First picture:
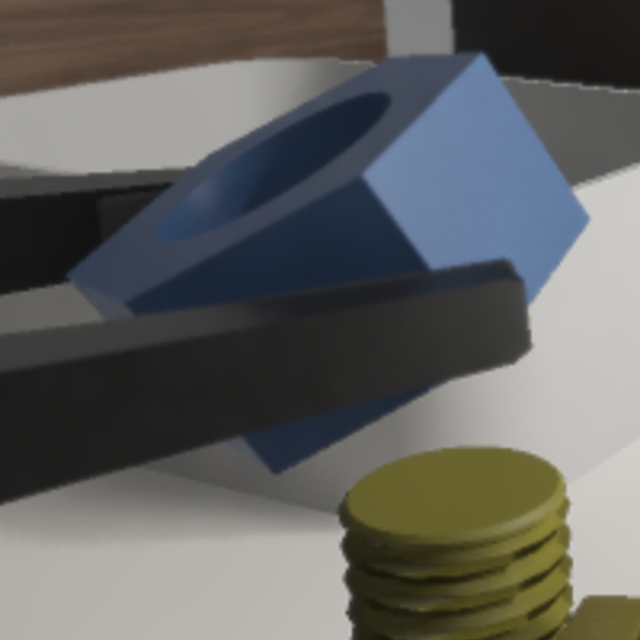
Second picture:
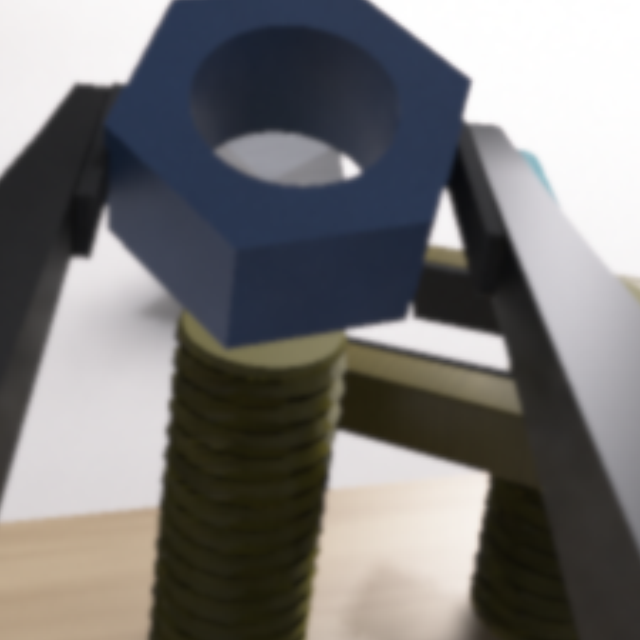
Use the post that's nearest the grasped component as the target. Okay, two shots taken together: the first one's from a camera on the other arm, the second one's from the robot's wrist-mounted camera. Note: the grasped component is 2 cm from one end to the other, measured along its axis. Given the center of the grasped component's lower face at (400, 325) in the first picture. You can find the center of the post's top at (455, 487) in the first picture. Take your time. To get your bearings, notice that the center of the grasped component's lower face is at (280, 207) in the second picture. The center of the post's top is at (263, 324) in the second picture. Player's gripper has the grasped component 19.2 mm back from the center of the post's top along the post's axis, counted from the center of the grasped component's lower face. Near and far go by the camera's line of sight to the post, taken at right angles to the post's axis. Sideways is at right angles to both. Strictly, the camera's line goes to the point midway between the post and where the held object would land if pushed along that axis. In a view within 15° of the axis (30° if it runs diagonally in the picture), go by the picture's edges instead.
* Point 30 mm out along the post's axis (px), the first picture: (437, 219)

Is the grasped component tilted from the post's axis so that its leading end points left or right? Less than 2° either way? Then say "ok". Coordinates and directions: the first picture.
Right

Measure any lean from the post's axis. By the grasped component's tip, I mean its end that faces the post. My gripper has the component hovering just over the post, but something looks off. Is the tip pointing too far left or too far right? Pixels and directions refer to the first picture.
Too far right.

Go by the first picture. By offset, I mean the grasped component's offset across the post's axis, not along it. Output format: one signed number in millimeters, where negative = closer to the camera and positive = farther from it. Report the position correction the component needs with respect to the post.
0.9

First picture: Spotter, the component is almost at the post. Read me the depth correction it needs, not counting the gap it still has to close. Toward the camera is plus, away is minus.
-0.9 mm
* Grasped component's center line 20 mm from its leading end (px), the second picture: (295, 103)
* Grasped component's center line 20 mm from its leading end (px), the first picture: (278, 166)
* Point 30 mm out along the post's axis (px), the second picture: (286, 116)

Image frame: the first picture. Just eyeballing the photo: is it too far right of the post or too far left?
It's too far left.

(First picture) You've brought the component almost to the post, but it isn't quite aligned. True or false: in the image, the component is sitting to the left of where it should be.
True

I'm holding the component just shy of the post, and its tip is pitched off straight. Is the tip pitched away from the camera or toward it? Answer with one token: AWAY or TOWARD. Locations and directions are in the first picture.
AWAY

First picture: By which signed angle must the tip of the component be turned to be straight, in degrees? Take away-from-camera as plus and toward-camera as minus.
-4°
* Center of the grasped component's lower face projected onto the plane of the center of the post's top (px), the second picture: (265, 340)
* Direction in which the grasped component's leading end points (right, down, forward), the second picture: [-0.09, 0.67, 0.74]
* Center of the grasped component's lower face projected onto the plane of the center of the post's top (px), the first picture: (413, 496)

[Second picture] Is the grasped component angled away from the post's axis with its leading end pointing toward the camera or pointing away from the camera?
Away
